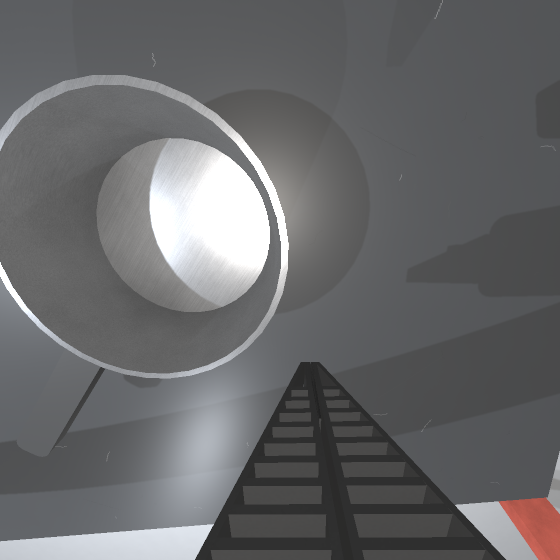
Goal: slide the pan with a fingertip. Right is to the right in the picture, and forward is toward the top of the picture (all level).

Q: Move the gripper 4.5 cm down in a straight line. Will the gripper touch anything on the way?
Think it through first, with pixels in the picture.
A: Path of the gripper's tip: (309, 371) to (302, 323)
Height above the table: 9.7 cm to 5.2 cm
Nothing is in the way.
Answer: No.
